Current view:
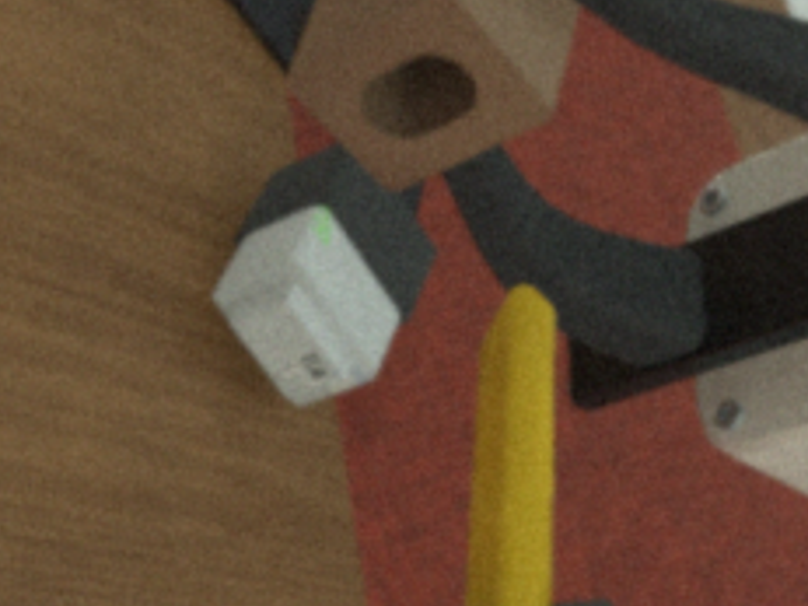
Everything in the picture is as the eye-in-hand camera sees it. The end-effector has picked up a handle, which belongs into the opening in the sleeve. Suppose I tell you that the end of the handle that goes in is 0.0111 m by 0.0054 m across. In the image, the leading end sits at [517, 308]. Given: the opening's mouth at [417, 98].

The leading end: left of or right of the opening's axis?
right
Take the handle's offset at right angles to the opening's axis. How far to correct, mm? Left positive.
16.2 mm
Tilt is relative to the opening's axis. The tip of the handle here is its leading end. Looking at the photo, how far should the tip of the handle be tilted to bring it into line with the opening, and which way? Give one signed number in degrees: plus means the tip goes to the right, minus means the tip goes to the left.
7°
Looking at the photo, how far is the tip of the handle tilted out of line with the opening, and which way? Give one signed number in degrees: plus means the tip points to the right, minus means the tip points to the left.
-7°
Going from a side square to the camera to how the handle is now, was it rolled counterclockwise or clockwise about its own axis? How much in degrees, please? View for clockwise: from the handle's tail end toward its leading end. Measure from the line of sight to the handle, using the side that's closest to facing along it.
clockwise, 23 degrees
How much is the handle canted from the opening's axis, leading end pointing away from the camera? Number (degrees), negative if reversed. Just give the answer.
10
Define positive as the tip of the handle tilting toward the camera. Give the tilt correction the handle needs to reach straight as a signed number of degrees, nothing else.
10
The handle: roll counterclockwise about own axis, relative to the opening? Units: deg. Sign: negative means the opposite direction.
28
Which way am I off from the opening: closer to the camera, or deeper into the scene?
Deeper into the scene.
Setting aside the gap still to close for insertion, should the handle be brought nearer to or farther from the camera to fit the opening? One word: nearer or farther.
nearer
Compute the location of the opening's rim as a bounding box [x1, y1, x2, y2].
[358, 54, 477, 139]
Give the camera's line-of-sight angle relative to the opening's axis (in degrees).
43 degrees
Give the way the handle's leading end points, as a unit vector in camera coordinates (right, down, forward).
[0.01, -0.75, 0.66]
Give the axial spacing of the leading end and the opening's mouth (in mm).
15.4 mm
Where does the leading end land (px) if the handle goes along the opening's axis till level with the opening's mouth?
[542, 207]
